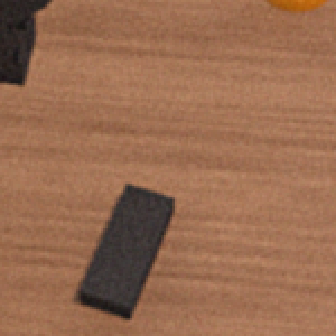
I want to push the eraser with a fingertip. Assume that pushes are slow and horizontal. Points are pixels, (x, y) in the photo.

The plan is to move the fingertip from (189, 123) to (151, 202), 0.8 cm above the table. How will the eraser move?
It slides along with almost no turn.
